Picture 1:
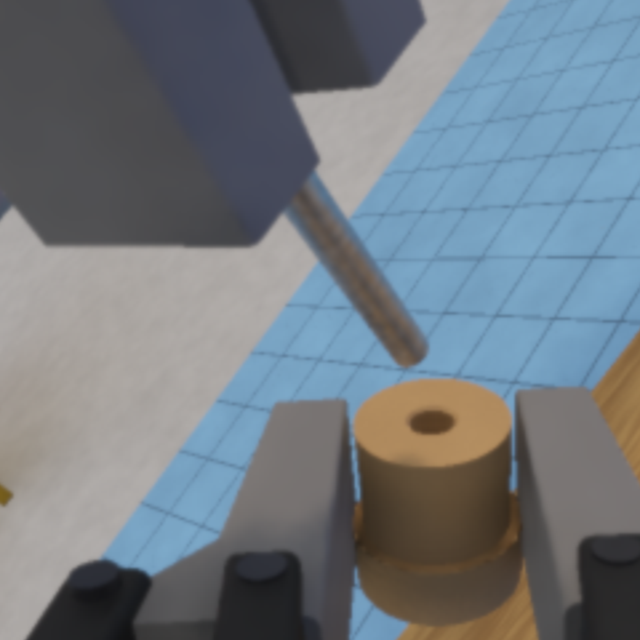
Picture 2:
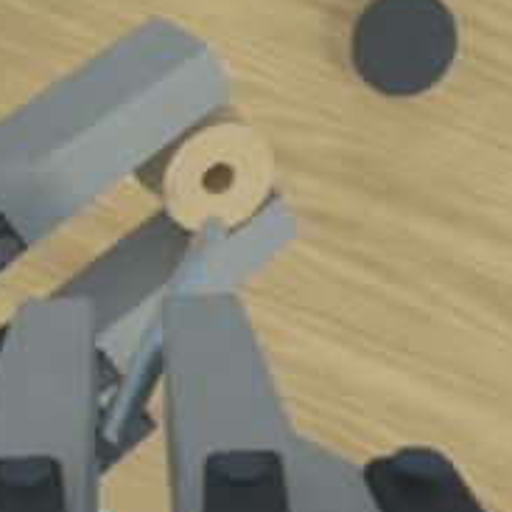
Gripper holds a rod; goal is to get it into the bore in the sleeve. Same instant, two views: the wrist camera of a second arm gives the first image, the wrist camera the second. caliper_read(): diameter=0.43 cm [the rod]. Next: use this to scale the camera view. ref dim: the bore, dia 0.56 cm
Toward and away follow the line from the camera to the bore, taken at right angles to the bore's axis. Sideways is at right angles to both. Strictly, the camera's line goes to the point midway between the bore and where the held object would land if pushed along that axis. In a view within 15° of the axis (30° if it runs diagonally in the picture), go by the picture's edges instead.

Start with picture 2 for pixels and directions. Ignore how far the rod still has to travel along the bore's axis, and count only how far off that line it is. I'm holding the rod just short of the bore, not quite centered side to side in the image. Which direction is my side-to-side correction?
Rightward.
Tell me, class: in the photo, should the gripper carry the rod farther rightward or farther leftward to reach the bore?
It should carry it farther rightward.
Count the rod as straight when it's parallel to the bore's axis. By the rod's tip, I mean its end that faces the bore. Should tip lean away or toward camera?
toward
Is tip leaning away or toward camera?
away
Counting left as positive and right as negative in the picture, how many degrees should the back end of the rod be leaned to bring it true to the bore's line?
-24°
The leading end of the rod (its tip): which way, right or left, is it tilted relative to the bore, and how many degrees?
Right, 24°
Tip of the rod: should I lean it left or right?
Left.
